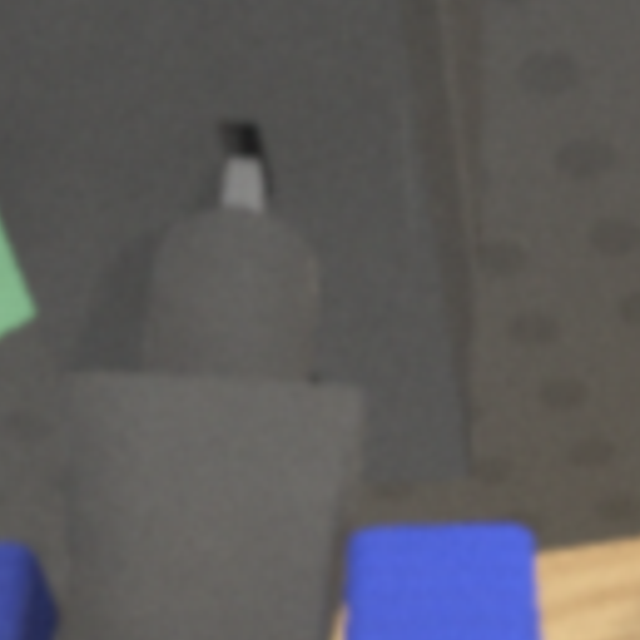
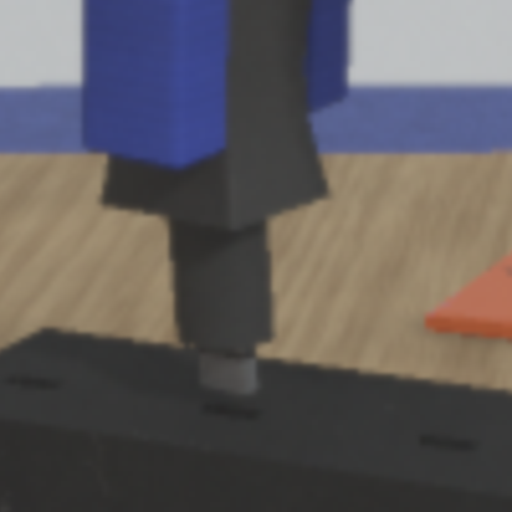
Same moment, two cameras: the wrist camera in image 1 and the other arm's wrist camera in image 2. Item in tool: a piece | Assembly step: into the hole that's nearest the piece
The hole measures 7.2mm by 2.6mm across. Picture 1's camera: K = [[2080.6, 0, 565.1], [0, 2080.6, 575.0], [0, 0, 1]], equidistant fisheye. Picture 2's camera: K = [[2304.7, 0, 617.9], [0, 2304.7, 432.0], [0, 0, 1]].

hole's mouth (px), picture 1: [246, 161]
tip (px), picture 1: [244, 194]
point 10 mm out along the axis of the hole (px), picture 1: [232, 286]
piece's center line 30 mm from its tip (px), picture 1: [203, 621]
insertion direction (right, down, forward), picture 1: [-0.01, -0.86, 0.51]
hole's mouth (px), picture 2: [231, 411]
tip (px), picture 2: [229, 387]
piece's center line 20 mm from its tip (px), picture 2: [216, 208]
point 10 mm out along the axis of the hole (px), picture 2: [225, 324]
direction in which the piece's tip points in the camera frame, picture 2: [0.01, 0.93, 0.36]
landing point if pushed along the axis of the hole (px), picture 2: [231, 412]
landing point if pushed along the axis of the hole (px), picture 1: [248, 160]

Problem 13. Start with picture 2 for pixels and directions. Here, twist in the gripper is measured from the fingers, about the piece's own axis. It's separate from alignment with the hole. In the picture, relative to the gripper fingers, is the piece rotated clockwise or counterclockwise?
It's rotated clockwise.

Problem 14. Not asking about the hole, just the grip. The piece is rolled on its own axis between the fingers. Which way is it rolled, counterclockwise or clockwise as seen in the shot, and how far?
Clockwise, 10°

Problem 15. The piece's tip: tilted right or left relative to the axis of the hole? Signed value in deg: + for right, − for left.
0

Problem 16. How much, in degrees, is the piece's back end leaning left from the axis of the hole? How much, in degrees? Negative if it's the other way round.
0

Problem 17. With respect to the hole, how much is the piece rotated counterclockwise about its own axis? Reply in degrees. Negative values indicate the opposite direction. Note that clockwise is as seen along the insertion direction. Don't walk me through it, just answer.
-10

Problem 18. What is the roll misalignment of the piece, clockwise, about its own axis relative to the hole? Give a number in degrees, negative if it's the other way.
10

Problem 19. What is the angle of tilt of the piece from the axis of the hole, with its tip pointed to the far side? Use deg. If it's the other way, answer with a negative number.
0

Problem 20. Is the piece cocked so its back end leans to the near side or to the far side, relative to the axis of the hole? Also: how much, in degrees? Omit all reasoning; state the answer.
0 deg
